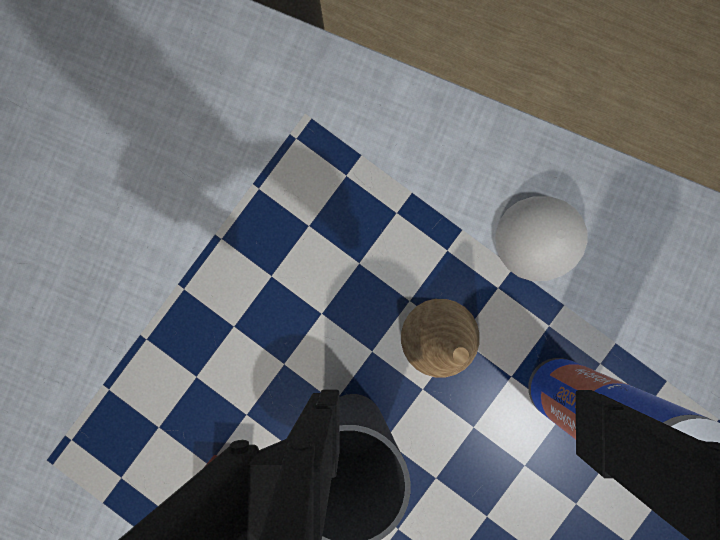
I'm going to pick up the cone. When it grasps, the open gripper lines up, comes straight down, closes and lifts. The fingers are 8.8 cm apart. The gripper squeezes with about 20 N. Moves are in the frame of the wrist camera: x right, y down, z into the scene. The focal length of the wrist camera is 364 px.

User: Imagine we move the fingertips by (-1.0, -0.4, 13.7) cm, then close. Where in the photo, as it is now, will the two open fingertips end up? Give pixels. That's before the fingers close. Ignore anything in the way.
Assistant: (336, 340) and (454, 340)

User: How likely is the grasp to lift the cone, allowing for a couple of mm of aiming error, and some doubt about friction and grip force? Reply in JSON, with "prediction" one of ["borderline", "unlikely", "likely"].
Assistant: {"prediction": "unlikely"}
